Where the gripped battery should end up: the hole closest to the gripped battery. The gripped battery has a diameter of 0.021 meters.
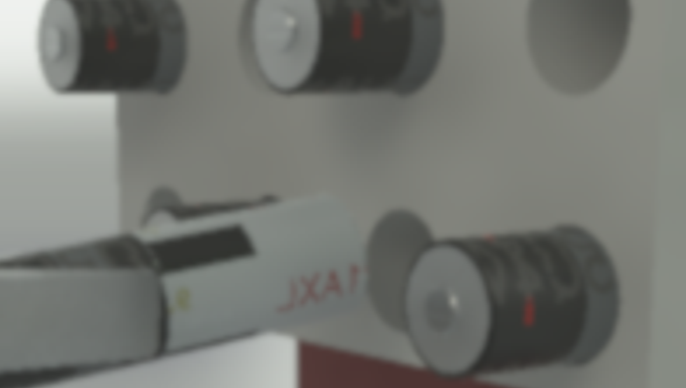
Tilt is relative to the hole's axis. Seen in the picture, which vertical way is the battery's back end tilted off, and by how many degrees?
Down, 6°

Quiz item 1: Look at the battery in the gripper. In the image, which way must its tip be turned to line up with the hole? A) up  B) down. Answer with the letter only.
B

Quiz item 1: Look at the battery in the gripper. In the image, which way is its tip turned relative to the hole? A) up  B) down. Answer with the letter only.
A

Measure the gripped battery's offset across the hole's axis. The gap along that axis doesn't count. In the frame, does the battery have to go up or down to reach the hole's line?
It has to go down in the frame.

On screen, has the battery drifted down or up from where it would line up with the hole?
Up

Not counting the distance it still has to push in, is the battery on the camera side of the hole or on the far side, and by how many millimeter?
On the camera side, 3.6 mm.

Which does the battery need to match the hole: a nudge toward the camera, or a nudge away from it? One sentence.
It needs a nudge away from the camera.

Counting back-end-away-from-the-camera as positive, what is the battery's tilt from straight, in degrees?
7 degrees

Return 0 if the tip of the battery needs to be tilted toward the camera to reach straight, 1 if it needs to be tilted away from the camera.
1
